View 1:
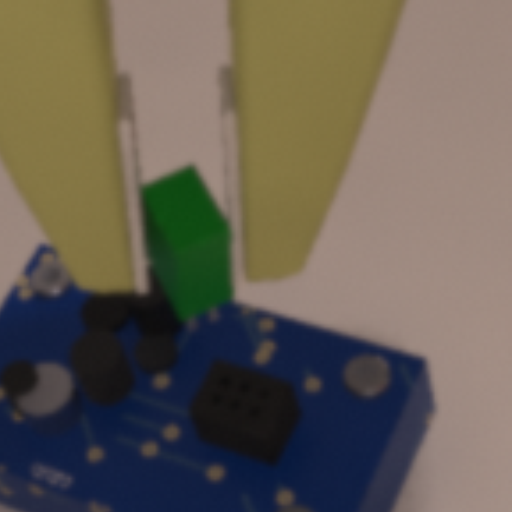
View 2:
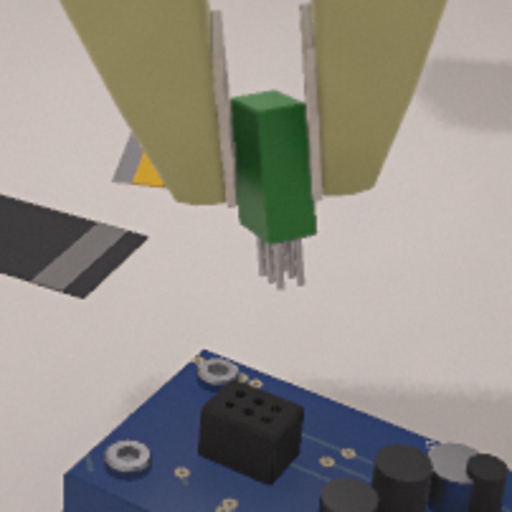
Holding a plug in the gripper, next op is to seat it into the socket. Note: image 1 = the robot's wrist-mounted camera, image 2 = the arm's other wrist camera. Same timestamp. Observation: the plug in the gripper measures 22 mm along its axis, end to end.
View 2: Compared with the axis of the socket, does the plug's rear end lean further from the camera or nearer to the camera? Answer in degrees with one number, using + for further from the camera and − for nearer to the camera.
9

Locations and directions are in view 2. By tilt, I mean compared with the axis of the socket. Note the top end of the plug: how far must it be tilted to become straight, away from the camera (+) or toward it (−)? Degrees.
-9°

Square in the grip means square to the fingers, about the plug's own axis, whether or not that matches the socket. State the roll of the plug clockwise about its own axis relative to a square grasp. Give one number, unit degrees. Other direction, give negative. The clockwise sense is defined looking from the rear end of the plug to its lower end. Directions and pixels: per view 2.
-23

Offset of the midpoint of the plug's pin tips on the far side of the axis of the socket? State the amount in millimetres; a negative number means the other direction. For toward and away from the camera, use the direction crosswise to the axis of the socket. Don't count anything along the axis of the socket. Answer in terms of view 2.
-0.9

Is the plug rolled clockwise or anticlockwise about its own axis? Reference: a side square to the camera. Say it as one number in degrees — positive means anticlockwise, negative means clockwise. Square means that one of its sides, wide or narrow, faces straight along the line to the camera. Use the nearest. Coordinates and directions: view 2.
22

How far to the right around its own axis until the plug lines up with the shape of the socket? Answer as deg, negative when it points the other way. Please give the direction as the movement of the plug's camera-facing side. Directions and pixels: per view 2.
38

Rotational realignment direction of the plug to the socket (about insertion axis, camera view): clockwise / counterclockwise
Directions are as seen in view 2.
counterclockwise

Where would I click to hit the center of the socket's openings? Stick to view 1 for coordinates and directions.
(239, 396)

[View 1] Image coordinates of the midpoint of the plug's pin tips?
(192, 303)

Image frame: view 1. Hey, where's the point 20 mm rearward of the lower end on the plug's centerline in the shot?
(185, 214)

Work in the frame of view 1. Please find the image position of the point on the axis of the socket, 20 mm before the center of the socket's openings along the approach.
(206, 300)

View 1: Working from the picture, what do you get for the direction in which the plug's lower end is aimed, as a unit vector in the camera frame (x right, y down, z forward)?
[0.06, 0.53, 0.85]

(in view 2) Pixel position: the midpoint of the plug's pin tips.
(281, 279)

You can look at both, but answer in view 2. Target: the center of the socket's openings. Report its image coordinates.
(253, 406)

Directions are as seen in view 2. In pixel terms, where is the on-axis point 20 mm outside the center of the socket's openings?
(267, 263)

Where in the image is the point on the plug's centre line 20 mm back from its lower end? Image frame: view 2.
(268, 113)

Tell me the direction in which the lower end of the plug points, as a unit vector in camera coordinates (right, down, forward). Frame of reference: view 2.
[0.09, 0.97, 0.21]

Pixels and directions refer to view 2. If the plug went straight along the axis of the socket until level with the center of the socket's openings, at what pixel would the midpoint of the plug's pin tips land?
(268, 412)

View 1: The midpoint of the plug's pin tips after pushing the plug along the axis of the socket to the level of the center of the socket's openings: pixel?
(224, 391)
